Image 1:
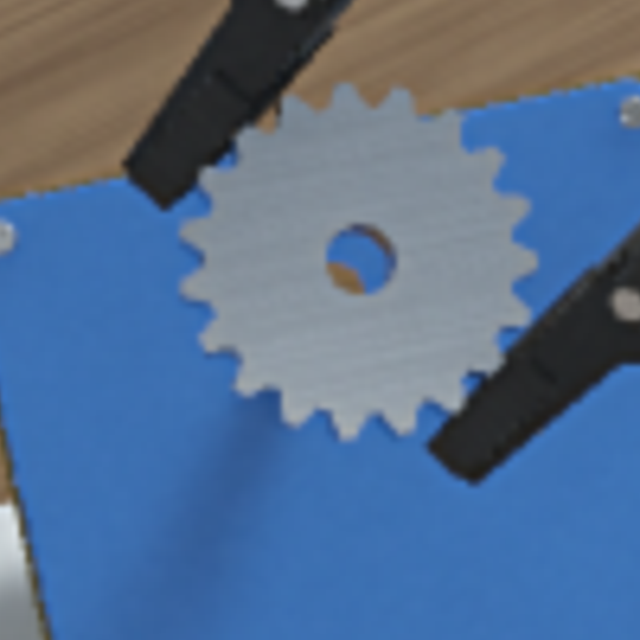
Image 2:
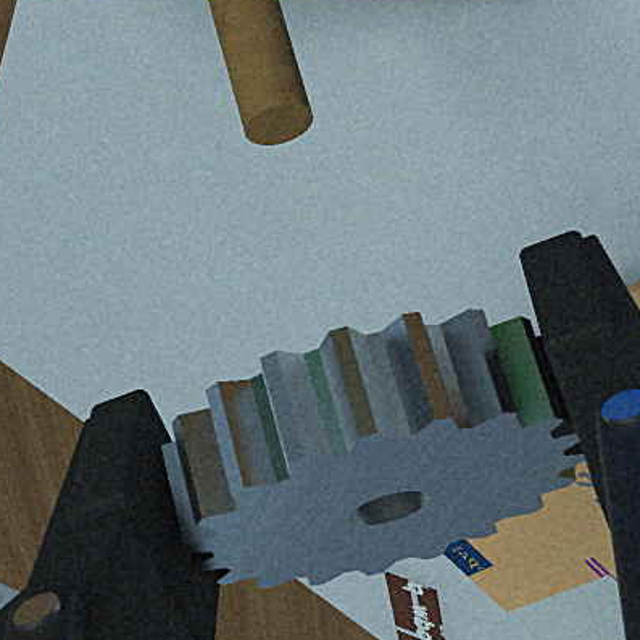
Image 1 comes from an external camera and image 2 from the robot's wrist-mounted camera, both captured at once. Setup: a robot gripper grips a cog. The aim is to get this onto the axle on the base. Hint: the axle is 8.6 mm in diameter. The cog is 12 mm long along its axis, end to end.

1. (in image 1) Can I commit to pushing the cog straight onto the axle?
Yes. It's lined up and straight, so push it straight on.

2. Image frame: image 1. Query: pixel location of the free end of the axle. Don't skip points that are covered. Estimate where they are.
(333, 292)

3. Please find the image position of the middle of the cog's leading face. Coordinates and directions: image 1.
(353, 268)

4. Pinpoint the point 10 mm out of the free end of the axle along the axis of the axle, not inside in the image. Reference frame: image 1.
(338, 286)

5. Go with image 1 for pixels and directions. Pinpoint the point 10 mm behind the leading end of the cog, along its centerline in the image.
(359, 261)

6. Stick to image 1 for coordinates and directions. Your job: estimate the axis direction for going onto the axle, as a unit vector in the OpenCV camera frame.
[-0.20, 0.01, 0.98]

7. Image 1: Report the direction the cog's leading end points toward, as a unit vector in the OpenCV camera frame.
[-0.21, 0.01, 0.98]

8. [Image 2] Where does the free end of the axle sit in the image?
(279, 125)

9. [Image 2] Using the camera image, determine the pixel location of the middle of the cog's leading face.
(361, 411)

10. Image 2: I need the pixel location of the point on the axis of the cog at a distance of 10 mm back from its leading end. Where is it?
(384, 493)

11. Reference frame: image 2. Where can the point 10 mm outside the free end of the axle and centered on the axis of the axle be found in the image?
(298, 194)

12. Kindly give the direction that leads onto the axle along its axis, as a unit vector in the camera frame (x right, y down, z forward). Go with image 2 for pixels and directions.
[-0.24, -0.88, 0.40]

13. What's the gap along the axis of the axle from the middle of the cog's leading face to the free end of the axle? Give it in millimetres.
38.8 mm

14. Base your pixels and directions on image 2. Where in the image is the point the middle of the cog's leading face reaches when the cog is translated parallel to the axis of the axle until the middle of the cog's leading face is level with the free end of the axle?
(279, 125)

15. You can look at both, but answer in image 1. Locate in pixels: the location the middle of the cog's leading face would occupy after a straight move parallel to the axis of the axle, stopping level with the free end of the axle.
(333, 292)
